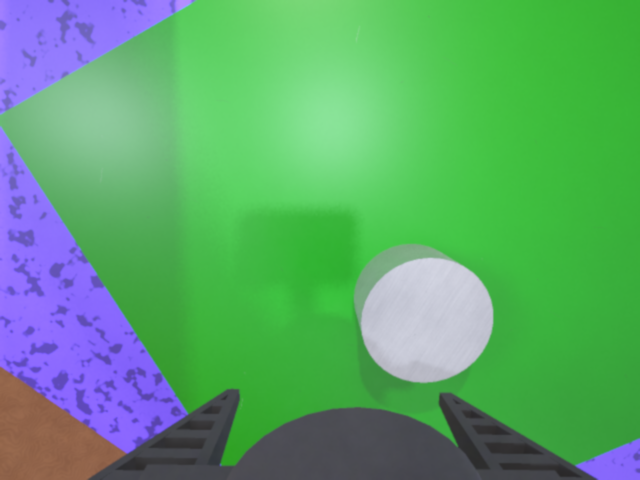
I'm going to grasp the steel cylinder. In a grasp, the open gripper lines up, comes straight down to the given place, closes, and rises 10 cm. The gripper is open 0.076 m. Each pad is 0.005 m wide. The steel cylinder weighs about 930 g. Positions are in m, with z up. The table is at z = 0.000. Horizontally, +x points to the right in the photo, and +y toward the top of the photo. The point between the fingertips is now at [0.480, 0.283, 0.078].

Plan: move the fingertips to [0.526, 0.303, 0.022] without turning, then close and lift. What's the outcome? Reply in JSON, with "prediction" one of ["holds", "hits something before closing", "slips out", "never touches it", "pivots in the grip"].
{"prediction": "holds"}

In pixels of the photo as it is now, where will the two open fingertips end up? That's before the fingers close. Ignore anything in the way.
[349, 294] and [492, 297]

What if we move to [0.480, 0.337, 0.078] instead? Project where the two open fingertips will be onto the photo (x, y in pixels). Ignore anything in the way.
[233, 254] and [448, 259]

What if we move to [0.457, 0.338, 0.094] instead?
[145, 263] and [393, 268]
